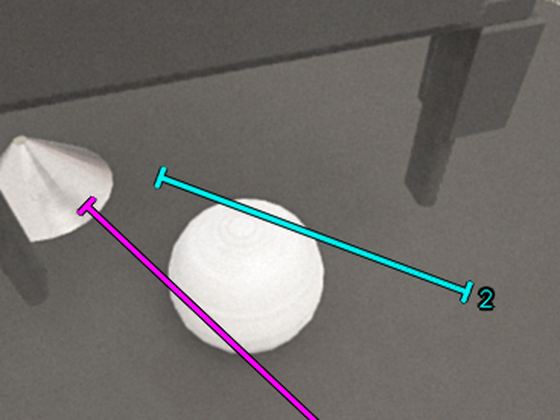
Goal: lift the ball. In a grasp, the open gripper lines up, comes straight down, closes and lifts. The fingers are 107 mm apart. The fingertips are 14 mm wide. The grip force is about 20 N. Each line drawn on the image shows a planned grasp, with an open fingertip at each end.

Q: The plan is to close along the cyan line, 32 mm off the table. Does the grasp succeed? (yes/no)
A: no
